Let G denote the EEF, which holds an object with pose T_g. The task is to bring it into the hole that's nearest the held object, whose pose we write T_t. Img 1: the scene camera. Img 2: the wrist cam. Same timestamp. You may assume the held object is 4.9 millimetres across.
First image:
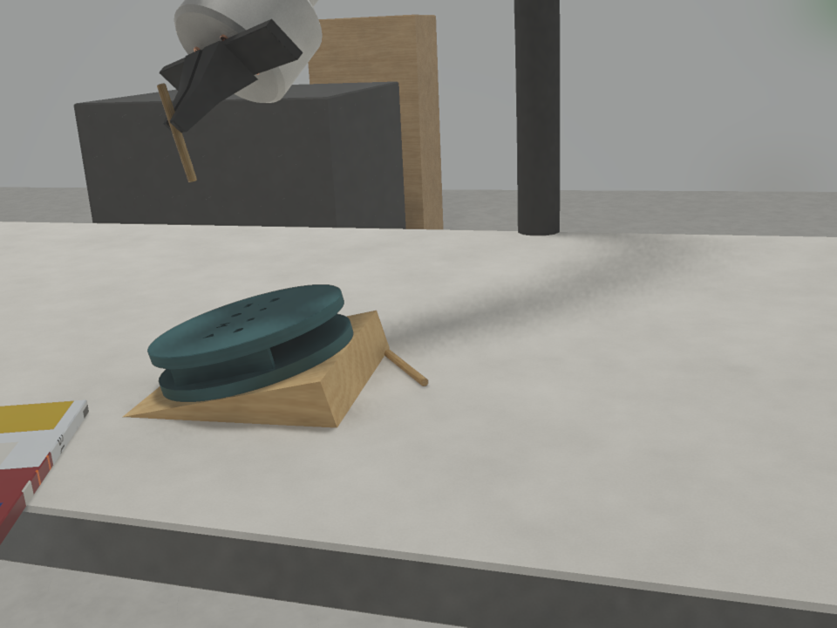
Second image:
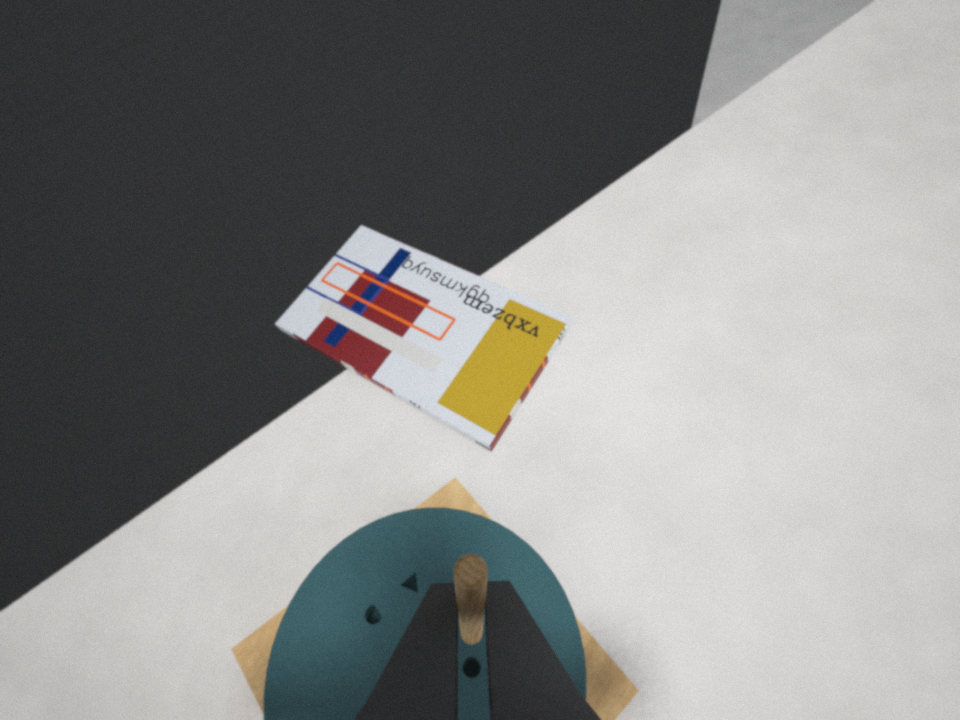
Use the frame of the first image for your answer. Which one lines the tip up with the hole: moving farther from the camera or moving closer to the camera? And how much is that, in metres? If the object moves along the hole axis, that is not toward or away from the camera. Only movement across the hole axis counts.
Closer, 0.0003 m
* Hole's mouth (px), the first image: [236, 315]
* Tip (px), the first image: [192, 181]
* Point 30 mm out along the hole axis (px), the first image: [219, 265]
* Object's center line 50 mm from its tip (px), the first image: [163, 90]
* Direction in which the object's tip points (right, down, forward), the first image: [0.25, 0.93, 0.26]
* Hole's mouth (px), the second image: [471, 667]
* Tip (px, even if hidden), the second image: [471, 632]
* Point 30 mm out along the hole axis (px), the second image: [471, 656]
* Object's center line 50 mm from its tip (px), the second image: [470, 576]
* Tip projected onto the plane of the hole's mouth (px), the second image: [471, 669]
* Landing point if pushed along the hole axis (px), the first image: [237, 314]
